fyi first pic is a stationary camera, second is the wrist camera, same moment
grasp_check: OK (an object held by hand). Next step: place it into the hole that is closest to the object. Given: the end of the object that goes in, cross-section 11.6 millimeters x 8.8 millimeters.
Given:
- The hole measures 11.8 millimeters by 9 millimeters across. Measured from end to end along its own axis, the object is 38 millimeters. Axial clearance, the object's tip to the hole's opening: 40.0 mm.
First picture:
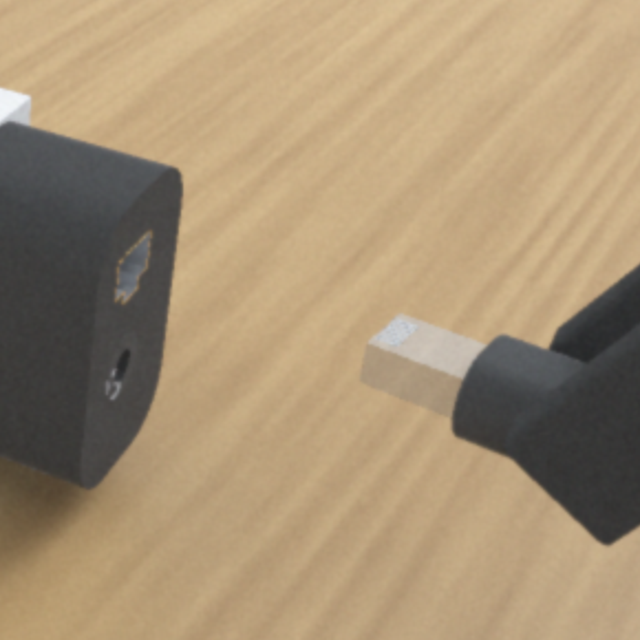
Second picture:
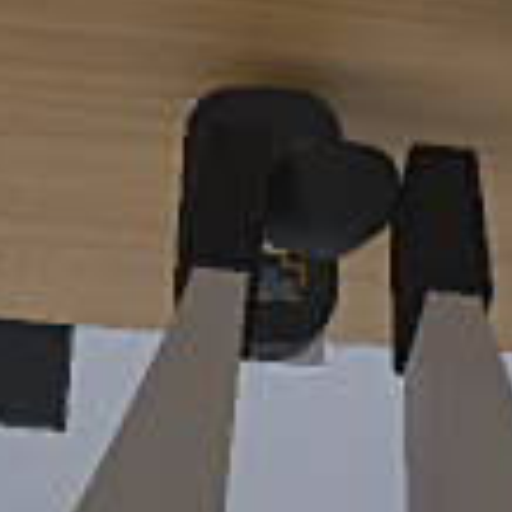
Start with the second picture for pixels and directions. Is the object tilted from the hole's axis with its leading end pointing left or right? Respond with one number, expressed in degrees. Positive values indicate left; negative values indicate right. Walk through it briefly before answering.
Leading end at (289, 233)
30 mm back along its center line: (333, 191)
If it were straight, that would be at (305, 185)
The difference has a component of 28.7 px right
At about 7.06 px/mm, that's 28.7 / 7.06 = 4.1 mm
Its rear end leans asin(4.1 / 30) = 8° that way, so its leading end points left
Answer: +8
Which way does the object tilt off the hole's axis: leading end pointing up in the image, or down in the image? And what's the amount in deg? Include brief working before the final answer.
Leading end at (289, 233)
30 mm back along its center line: (333, 191)
If it were straight, that would be at (305, 185)
The difference has a component of 5.6 px down in the image
At about 6.83 px/mm, that's 5.6 / 6.83 = 0.8 mm
Its rear end leans asin(0.8 / 30) = 2° that way, so its leading end points up in the image
Answer: 2 degrees up
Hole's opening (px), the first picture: (133, 265)
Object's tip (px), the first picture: (378, 346)
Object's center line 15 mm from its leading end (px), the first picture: (476, 383)
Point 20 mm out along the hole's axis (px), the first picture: (252, 302)
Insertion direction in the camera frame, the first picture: [-0.87, -0.28, 0.41]
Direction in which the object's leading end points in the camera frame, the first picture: [-0.79, -0.32, 0.52]
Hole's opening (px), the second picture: (271, 280)
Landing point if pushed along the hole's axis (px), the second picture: (274, 278)
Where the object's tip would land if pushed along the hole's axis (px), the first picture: (131, 268)
